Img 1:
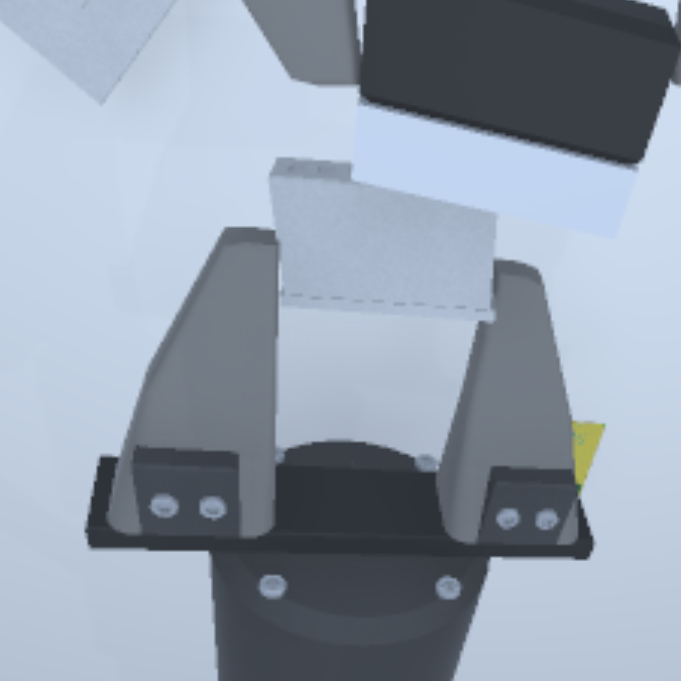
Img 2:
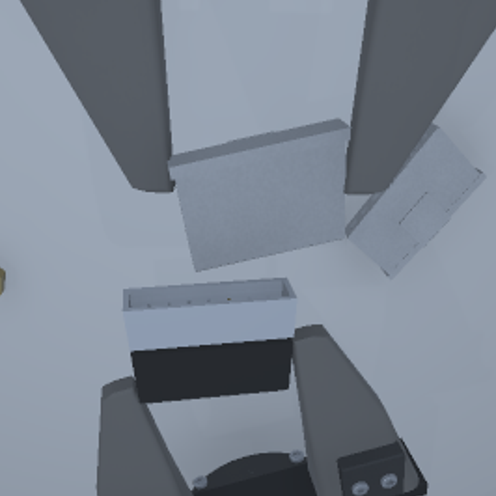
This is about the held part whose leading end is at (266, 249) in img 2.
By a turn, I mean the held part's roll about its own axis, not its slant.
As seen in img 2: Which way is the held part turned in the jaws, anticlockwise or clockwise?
anticlockwise
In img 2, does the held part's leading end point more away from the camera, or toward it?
away
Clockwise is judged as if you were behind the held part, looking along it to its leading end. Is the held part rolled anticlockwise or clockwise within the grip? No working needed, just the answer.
anticlockwise
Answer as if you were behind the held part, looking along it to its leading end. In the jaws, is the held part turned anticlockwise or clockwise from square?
anticlockwise
